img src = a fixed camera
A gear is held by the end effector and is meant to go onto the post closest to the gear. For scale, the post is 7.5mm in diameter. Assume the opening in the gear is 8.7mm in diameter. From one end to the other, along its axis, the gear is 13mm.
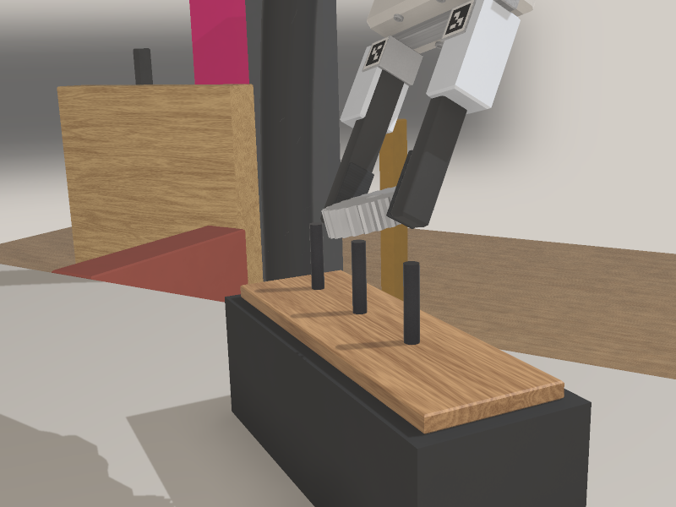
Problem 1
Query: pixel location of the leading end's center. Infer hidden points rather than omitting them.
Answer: [381, 223]

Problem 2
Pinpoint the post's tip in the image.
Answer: [411, 263]

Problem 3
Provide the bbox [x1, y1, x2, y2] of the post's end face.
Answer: [403, 261, 419, 265]

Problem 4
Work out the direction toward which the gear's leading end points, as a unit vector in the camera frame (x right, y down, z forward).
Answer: [0.26, 0.95, 0.14]

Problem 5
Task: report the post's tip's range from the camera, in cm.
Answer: 37.0 cm

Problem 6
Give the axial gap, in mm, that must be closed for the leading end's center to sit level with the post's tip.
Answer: 19 mm

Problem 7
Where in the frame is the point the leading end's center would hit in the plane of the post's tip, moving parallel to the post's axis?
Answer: [381, 263]

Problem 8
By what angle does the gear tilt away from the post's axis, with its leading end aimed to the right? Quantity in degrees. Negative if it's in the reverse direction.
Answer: 14

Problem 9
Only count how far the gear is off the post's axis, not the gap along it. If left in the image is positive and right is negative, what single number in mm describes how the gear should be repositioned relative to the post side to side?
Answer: -13 mm

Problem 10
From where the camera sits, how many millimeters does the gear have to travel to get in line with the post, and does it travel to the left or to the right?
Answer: 13 mm, to the right

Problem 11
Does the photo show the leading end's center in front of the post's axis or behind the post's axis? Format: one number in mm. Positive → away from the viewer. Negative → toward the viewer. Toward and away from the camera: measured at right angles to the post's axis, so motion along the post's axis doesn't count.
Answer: 0

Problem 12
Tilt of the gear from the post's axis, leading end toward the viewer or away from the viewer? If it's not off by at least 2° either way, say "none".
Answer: Toward

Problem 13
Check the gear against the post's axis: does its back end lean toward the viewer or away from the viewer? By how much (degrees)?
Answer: 4° away
